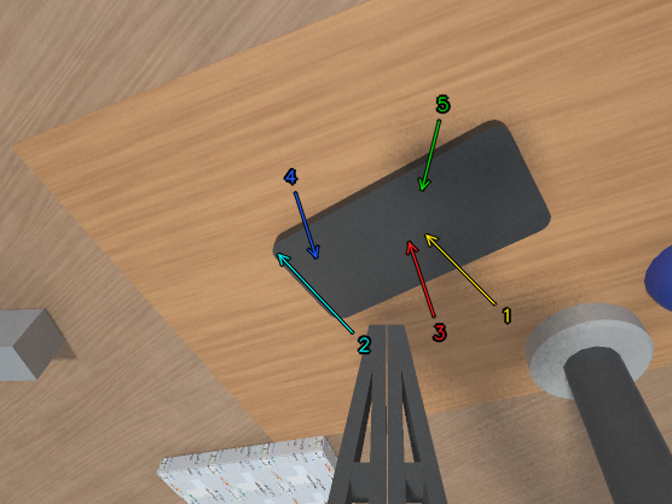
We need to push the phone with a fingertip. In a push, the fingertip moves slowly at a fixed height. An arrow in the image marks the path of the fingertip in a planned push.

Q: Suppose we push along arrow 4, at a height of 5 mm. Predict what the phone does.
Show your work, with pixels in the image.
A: The push goes from [295, 192] to [316, 257].
In the image, it goes mostly down.
The center of mass is at [407, 232].
The push's line passes left of the center of mass.
Pushing down, left of the center of mass, turns it counterclockwise.
Answer: It slides, and turns counterclockwise by about 15° (seen from above).
